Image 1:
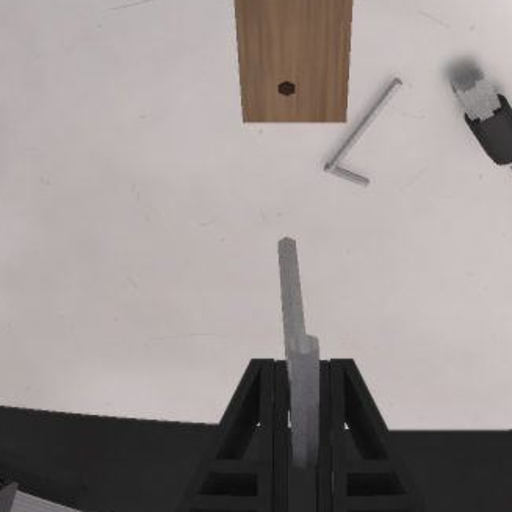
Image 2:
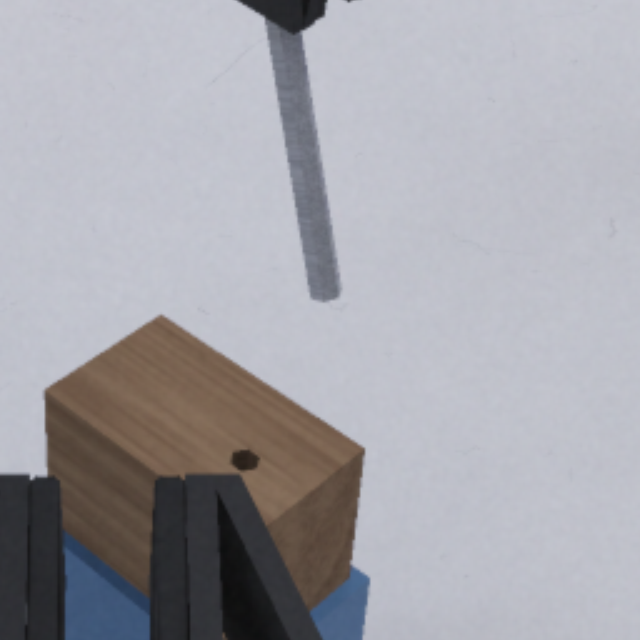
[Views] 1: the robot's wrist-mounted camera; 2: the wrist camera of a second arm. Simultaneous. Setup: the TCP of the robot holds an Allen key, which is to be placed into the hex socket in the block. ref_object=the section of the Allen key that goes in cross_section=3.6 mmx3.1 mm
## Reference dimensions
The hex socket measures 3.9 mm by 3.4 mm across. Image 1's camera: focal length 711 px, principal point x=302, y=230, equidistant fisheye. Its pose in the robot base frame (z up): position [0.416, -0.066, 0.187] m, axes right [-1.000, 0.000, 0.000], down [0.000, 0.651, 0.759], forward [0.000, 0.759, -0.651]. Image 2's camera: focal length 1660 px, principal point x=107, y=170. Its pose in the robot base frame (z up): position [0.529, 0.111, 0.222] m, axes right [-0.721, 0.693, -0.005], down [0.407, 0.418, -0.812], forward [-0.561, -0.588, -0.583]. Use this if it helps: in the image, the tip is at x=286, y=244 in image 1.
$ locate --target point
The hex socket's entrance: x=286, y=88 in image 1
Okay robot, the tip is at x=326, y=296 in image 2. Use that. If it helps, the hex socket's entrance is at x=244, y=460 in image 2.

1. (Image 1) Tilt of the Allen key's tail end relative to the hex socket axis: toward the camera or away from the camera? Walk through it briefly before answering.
If it were straight, the Allen key would be seen about 51° from end-on
It's seen about 31° from end-on
Its tail end leans 51 - 31 = 20° toward the camera, so its tip points away from the camera
Answer: Toward
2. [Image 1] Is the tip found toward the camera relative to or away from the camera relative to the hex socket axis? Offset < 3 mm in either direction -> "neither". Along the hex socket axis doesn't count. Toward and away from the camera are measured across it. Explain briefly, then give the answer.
Image 1: tip at x=286, y=244, hex socket at x=286, y=88
Image 2: tip at x=326, y=296, hex socket at x=244, y=460
Let g be the gap along the axis, d the offset away from image 1's camera, and s the offset to the right in image 1
s ≈ 0.6 mm
In image 1 it looks 26.8 mm out along the axis: 0.62 g + 0.79 d = 26.8
In image 2 it looks 17.8 mm out along the axis: 0.7 g - 0.47 d + 0.53 s = 17.8
Solving: g = 31.3 mm, d = 9.4 mm
Answer: Away
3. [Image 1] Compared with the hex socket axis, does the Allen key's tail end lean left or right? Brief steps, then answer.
Tip at x=286, y=244
30 mm back along its center line: x=296, y=356
If it were straight, that would be at x=284, y=399
The difference has a component of 11.2 px right
At about 6.96 px/mm, that's 11.2 / 6.96 = 1.6 mm
Its tail end leans asin(1.6 / 30) = 3° that way, so its tip points left
Answer: Right
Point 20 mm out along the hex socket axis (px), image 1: x=284, y=159
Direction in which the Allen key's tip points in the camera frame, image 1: [-0.06, -0.50, 0.86]
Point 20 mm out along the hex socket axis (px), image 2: x=252, y=334
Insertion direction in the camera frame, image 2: [0.00, 0.81, 0.58]
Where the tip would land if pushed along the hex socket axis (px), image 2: x=307, y=501
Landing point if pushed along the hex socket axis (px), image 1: x=289, y=125
